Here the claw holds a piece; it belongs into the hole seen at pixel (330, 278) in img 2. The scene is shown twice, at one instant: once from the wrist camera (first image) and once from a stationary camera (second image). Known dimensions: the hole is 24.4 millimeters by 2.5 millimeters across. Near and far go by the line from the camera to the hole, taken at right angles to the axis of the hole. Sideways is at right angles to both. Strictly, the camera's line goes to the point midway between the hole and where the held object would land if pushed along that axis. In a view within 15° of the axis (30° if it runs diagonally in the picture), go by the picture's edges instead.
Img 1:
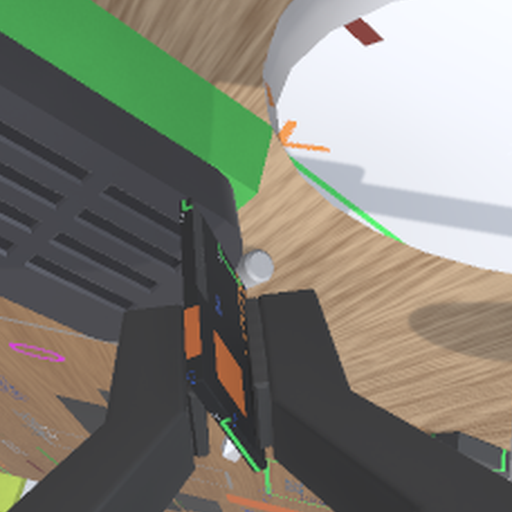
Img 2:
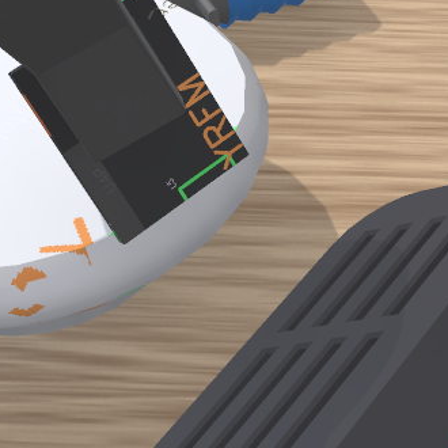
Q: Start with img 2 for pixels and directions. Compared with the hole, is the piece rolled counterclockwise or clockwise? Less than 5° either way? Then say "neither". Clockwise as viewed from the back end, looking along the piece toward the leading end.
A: clockwise

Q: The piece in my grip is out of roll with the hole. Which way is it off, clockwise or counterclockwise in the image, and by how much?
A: Clockwise, by 25°.

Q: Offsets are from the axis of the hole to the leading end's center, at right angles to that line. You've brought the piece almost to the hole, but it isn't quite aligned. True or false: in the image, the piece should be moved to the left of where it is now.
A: False

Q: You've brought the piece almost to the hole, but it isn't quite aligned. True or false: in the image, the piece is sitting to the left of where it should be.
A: True

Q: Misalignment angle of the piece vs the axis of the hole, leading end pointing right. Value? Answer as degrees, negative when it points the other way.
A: -1

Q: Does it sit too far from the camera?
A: Yes.

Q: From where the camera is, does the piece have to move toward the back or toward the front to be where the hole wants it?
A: front

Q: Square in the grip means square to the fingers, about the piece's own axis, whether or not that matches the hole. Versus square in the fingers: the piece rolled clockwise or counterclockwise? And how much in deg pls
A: counterclockwise, 18°

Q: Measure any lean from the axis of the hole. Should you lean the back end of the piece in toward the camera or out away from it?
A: away

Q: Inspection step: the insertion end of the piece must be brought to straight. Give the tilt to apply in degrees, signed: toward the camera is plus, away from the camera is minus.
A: 2°
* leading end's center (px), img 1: (213, 245)
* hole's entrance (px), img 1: (157, 219)
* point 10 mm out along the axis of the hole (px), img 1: (159, 258)
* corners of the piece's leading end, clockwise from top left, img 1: (179, 200), (191, 196), (245, 286), (234, 290)
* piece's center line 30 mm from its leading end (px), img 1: (228, 415)
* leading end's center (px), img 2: (185, 198)
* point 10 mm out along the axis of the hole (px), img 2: (297, 228)
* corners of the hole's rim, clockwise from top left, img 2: (365, 233), (376, 231), (292, 327), (281, 329)
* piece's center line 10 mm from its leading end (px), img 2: (152, 147)
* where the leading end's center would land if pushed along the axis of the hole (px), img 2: (254, 300)
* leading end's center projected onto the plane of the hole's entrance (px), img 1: (202, 162)
